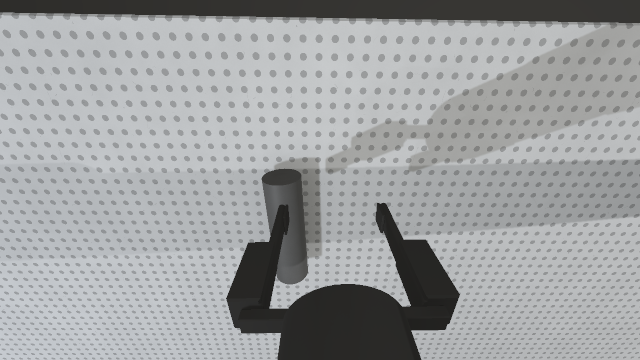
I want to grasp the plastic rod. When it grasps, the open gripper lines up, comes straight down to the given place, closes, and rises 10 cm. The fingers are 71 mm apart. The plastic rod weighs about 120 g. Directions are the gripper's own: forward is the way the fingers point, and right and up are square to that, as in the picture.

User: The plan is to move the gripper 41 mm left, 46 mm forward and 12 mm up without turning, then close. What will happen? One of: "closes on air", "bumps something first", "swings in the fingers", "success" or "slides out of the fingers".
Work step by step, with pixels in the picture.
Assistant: Open fingertips: (250, 175) and (324, 174)
Their height above the table: 11 mm
Way in: clear.
The fingers overlap it by 26 mm from their tips.
Width at the pads: 36 mm
Once gripped, the pads press on it head-on.
Weight: about 120 g
Center of mass: (287, 229), 58 mm horizontally from the middle of where it's gripped
The pads can hold that.
Answer: success
